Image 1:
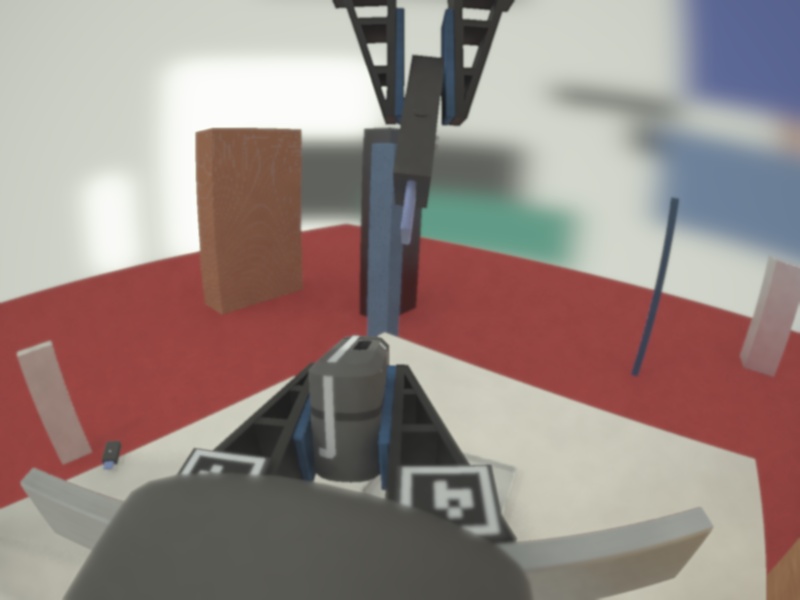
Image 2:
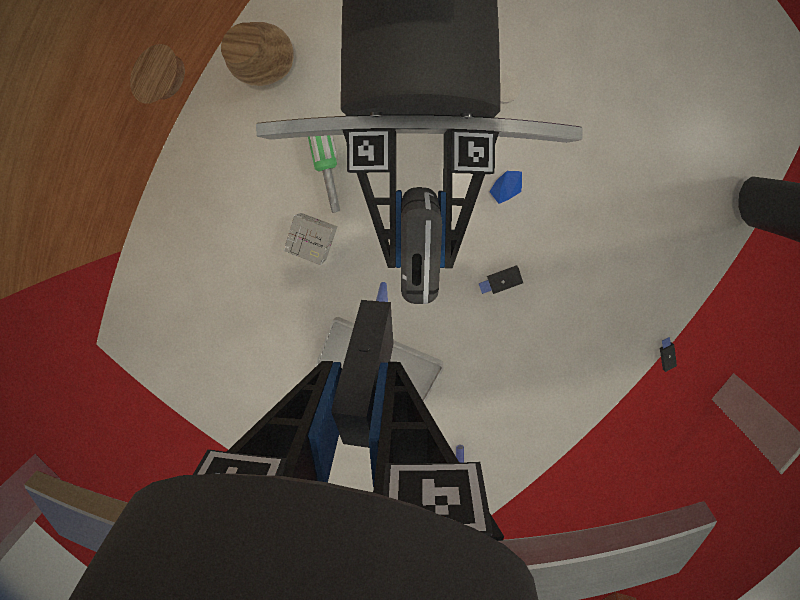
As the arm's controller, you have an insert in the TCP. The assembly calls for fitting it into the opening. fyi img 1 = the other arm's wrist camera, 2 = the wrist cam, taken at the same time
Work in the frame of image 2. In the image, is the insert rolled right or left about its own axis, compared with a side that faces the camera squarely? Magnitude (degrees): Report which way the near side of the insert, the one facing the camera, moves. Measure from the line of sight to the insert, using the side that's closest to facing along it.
Left, 12.2°
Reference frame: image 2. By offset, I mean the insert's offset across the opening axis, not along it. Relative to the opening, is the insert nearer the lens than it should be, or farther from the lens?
Nearer
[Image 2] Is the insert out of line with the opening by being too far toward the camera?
Yes
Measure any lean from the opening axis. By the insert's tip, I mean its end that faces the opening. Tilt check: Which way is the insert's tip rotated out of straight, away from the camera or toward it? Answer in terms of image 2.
The tip is rotated 11.3° toward the camera.
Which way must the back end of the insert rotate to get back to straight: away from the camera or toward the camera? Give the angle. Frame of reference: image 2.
Toward the camera, 11.3°
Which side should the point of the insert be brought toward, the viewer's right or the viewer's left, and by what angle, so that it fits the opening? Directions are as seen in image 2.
The viewer's left, 6.7°
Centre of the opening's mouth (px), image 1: (362, 345)
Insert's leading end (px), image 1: (405, 236)
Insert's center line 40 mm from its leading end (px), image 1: (423, 100)
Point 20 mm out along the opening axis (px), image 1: (362, 267)
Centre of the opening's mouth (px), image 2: (416, 270)
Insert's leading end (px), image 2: (384, 295)
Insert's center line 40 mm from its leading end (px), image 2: (359, 404)
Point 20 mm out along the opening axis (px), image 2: (417, 299)
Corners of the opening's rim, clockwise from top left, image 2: (412, 253), (422, 253), (421, 285), (411, 285)
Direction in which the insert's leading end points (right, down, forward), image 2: [0.14, -0.72, 0.67]
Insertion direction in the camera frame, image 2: [0.02, -0.59, 0.81]
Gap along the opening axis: 27.0 mm
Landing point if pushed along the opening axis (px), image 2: (388, 255)
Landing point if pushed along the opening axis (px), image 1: (405, 350)
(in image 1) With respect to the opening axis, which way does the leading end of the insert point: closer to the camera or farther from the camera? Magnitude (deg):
Closer, 10.6°
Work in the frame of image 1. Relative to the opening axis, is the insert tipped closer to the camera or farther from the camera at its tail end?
Farther
